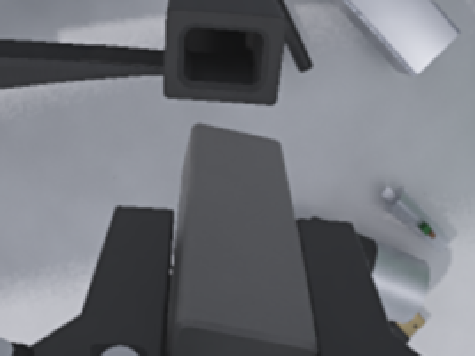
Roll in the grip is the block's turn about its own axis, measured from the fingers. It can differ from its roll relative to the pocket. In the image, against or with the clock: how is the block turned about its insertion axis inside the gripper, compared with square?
with the clock

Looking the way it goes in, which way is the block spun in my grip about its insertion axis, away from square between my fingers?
Clockwise

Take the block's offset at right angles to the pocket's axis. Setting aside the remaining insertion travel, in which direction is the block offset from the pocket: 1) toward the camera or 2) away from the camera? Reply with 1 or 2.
2

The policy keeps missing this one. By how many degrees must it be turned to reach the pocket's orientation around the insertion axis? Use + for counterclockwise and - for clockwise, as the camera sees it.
8°

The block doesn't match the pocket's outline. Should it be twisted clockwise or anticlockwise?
anticlockwise

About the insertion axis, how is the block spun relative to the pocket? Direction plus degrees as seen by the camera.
CW 8°
